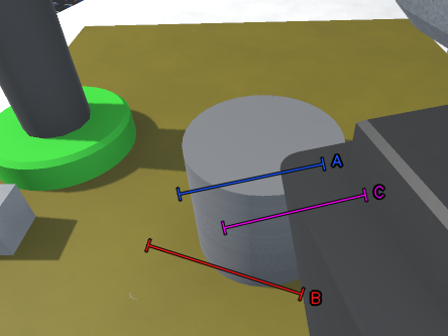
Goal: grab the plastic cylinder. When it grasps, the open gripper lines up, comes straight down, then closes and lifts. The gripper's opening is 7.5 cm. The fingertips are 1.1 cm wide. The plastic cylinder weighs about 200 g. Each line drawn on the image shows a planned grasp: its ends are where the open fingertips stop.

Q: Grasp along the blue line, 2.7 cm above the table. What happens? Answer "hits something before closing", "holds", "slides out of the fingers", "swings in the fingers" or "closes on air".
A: holds
